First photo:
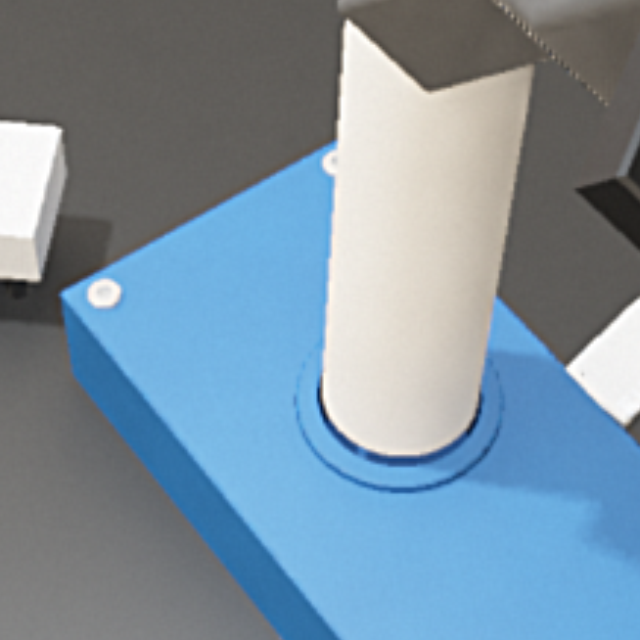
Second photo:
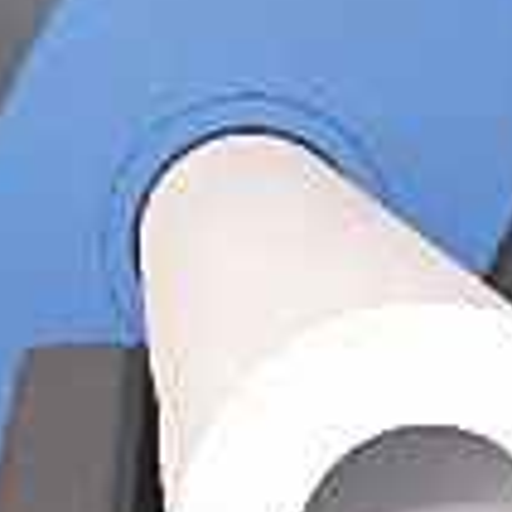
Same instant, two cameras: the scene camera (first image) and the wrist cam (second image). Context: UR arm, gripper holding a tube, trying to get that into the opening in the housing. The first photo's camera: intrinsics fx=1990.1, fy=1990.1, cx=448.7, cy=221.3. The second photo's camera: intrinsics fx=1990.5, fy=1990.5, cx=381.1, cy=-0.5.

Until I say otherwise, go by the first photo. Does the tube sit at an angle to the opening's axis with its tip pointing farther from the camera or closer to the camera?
closer
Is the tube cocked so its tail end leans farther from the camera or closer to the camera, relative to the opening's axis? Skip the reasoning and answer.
farther
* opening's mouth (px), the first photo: x=400, y=395
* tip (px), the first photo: x=400, y=390
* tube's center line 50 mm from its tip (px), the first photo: x=423, y=193
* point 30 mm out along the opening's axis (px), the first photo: x=409, y=290
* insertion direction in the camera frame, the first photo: [-0.07, 0.61, 0.79]
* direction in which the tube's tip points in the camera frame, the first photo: [-0.09, 0.64, 0.76]
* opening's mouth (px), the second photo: x=249, y=242
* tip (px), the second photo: x=249, y=244
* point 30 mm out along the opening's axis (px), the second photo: x=255, y=277
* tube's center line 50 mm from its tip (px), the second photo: x=286, y=309
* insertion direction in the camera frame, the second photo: [-0.09, 0.00, 1.00]
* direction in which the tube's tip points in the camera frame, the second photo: [-0.13, 0.00, 0.99]
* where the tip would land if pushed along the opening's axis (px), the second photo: x=249, y=242
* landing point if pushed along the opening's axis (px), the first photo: x=400, y=395
